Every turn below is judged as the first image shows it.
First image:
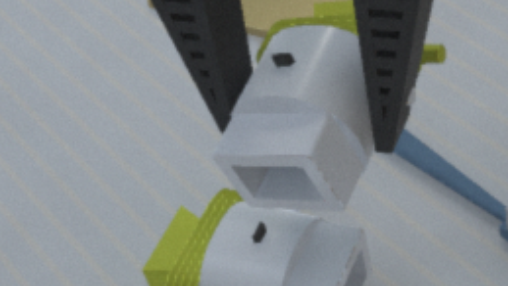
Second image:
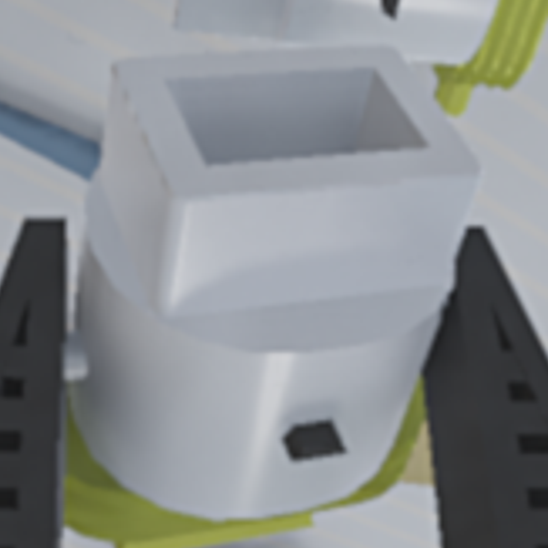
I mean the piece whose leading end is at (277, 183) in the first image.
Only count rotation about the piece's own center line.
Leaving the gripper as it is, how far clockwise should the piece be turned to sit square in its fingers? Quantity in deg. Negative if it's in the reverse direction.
15

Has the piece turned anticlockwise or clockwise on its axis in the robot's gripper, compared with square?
Anticlockwise
